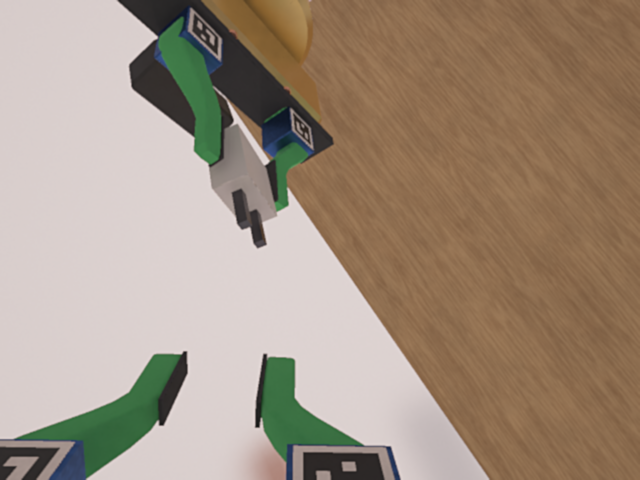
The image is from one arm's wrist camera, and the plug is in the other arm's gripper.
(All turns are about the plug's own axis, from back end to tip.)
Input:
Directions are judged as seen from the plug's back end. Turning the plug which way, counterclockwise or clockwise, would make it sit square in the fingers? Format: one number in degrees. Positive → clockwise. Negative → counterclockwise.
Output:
17
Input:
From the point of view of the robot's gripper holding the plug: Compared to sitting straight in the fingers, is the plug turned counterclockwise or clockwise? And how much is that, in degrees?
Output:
counterclockwise, 17°
